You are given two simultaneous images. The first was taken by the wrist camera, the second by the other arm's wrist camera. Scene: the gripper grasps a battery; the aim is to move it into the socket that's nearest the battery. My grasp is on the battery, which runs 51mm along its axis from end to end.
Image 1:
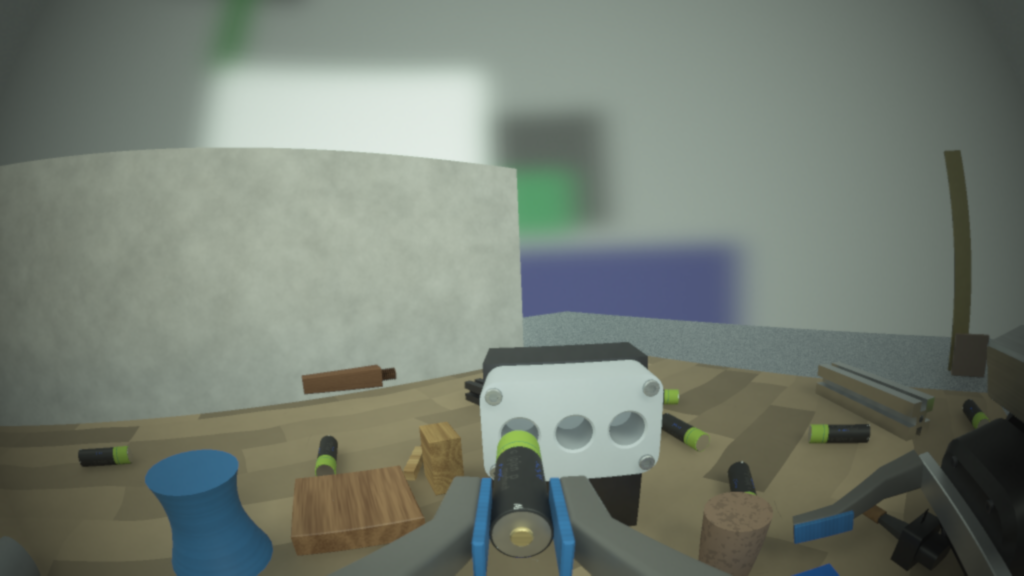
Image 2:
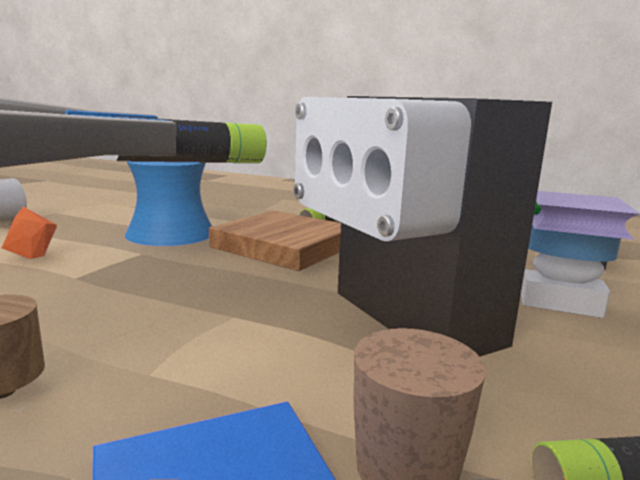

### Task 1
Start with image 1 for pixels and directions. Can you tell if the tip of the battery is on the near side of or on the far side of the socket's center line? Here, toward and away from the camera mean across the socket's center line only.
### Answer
Near side
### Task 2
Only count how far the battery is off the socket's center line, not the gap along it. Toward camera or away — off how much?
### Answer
5.2 mm toward the camera.
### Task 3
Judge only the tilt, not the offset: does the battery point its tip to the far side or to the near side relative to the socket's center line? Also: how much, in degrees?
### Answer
Far side, 3°
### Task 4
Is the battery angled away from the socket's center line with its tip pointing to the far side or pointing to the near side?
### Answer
Far side
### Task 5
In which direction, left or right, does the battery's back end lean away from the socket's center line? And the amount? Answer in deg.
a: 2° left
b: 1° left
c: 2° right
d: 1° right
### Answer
c
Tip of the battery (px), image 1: (518, 449)
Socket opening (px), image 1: (519, 436)
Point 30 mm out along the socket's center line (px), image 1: (518, 473)
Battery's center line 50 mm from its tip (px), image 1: (521, 535)
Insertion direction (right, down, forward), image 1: [0.03, -0.05, 1.00]
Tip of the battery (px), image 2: (259, 144)
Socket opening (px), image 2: (312, 156)
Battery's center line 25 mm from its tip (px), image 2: (192, 141)
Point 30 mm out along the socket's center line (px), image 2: (240, 158)
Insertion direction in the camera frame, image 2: [0.88, -0.10, 0.46]
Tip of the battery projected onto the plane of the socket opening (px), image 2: (312, 143)
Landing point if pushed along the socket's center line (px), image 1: (519, 424)
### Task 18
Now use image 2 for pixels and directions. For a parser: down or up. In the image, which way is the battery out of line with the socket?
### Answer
up
